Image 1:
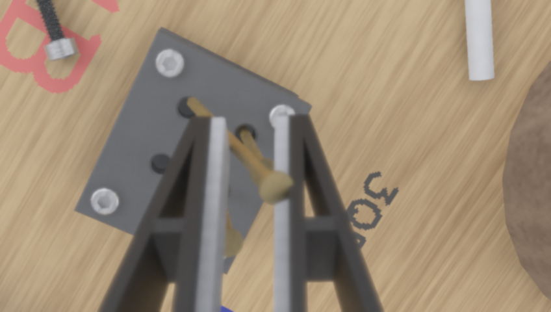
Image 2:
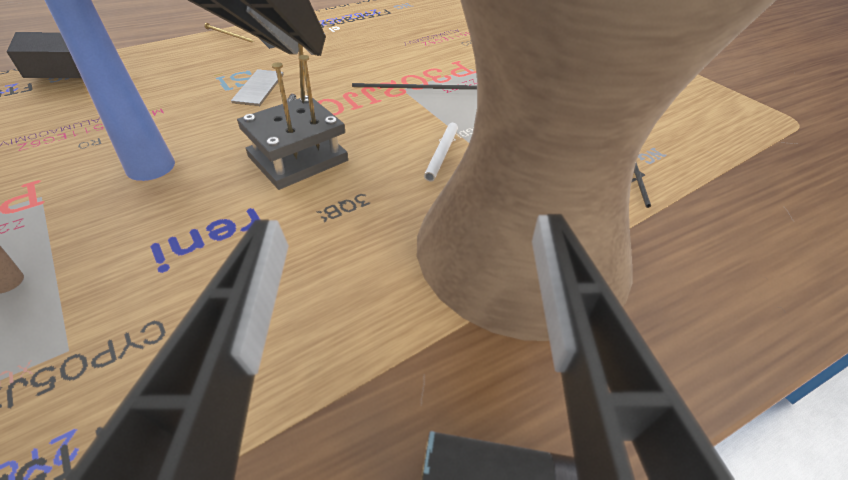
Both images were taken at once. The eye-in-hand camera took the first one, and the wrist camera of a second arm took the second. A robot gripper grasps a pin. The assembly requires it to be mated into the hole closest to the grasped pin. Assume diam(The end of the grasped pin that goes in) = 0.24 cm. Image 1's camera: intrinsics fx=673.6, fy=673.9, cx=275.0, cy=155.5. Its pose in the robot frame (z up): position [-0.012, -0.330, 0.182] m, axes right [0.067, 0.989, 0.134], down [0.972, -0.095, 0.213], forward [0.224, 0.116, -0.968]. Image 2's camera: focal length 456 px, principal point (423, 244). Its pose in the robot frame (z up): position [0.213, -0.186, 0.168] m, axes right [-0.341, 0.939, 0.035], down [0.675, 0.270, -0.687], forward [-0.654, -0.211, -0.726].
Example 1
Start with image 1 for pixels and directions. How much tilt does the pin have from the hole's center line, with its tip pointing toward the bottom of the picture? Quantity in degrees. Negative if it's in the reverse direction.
-7
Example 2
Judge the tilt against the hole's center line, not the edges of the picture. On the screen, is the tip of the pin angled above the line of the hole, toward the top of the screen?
Yes
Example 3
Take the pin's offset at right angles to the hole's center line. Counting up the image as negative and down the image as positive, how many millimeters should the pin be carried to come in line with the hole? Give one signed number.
+2.8 mm
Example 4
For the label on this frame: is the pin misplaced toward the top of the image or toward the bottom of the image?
Top
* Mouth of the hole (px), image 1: (188, 108)
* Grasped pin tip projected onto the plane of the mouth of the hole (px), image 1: (188, 96)
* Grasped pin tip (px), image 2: (303, 103)
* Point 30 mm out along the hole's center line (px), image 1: (190, 132)
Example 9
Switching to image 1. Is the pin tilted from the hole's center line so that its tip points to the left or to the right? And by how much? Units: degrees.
13° left
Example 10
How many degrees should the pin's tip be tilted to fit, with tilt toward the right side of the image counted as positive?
13°
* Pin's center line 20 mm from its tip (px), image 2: (301, 75)
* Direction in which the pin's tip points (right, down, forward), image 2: [-0.19, 0.52, 0.83]
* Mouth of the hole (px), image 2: (301, 110)
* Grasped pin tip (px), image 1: (188, 98)
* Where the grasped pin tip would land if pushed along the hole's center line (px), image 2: (303, 108)
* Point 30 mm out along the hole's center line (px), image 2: (292, 60)
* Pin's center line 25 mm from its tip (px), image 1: (219, 129)
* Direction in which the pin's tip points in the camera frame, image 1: [-0.35, -0.32, 0.88]
